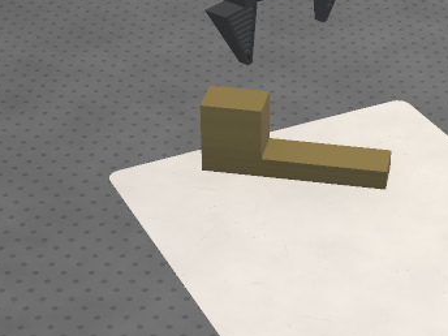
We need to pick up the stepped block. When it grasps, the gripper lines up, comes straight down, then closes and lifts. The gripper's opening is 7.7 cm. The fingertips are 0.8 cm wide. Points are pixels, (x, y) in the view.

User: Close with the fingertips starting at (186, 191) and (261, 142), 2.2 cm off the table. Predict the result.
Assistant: A finger hits the stepped block on the way in.
